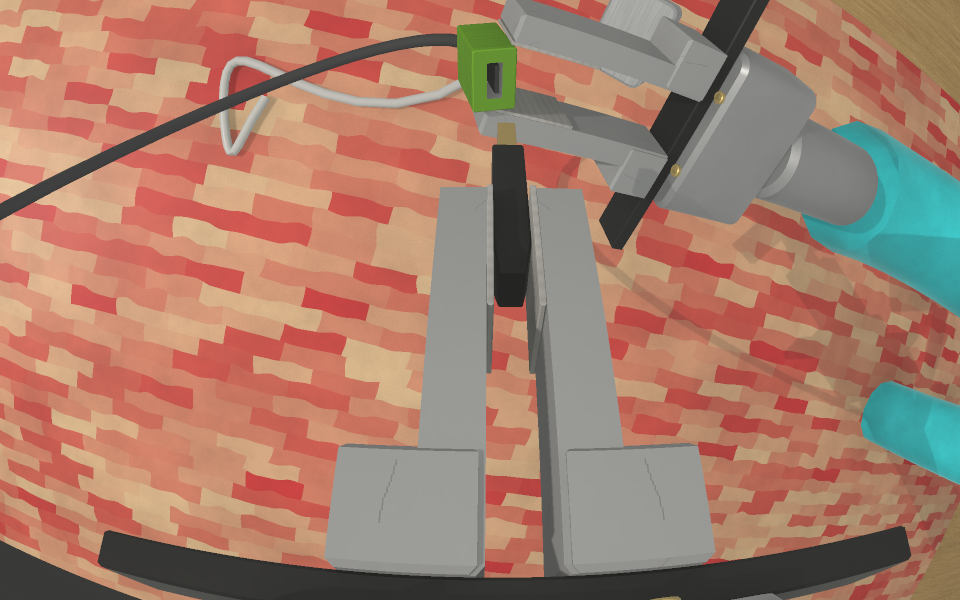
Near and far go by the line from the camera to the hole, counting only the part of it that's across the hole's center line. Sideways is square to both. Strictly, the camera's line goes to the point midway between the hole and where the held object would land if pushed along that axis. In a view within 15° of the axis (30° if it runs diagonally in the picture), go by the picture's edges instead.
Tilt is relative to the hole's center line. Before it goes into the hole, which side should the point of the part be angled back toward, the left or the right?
It should be angled back toward the left.
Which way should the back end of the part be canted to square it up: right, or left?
It should be canted right.
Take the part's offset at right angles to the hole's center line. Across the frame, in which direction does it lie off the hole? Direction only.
left
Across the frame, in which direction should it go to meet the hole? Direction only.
right
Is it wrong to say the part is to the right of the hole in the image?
Yes
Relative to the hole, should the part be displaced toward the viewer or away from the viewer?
Toward the viewer
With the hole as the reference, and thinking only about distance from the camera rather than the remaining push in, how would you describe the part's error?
Further from the camera than the target
